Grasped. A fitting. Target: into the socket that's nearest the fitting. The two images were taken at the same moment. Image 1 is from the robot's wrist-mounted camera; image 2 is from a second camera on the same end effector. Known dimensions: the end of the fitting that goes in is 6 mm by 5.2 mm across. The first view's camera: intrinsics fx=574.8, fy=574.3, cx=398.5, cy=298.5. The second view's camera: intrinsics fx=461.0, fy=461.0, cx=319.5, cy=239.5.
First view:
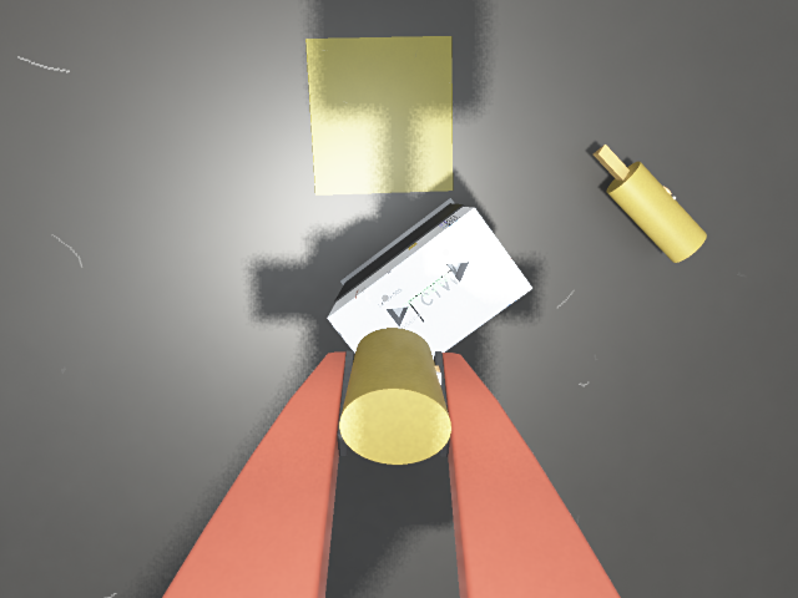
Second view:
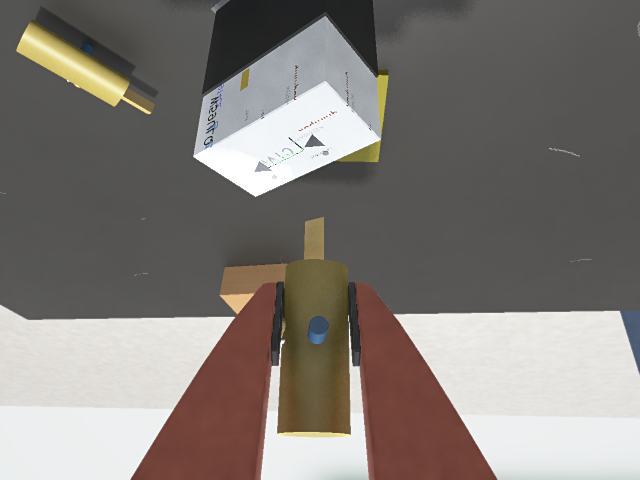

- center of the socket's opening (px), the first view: (397, 314)
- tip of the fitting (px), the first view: (393, 338)
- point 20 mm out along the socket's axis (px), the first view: (398, 329)
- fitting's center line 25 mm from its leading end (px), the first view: (394, 367)
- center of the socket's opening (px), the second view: (313, 142)
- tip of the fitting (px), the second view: (317, 221)
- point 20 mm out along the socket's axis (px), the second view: (313, 196)
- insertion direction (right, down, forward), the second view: [0.01, -0.88, 0.47]
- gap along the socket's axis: 28.7 mm
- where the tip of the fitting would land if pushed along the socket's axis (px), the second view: (318, 142)
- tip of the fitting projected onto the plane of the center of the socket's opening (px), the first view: (393, 314)
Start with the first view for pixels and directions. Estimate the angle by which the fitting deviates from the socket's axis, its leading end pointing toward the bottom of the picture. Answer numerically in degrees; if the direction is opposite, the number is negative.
0
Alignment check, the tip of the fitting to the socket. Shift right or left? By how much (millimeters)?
1.3 mm right
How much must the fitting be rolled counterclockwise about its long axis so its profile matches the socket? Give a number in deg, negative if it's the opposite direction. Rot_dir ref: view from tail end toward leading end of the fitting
40
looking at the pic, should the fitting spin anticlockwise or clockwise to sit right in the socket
anticlockwise
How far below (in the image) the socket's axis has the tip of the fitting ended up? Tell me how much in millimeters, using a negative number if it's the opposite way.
0.1
